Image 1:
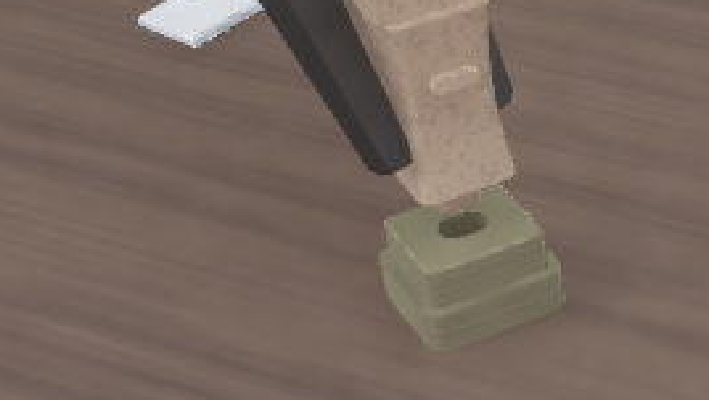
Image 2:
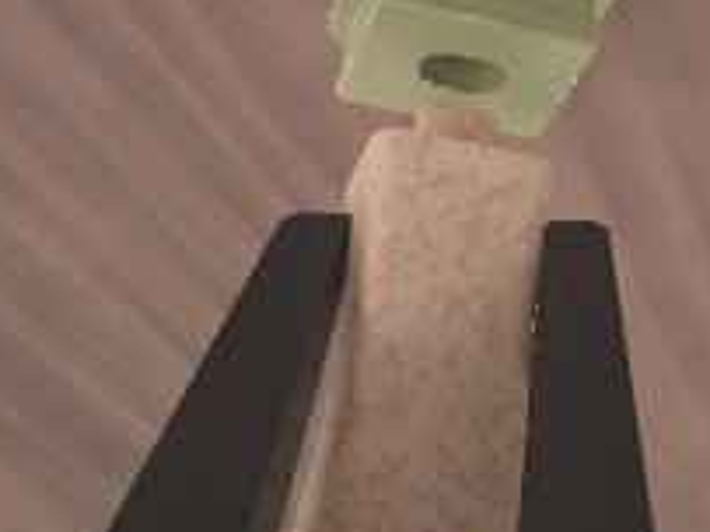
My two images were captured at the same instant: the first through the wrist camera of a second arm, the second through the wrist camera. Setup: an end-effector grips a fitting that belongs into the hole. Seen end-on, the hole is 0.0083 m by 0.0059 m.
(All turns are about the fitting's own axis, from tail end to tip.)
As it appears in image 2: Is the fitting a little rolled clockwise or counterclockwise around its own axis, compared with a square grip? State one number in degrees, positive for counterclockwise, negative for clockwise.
-19.6
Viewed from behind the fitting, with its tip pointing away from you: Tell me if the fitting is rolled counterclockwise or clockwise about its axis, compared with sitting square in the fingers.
Clockwise
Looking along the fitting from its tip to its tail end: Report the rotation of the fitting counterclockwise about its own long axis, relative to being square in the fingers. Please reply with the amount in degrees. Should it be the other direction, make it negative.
+19.6
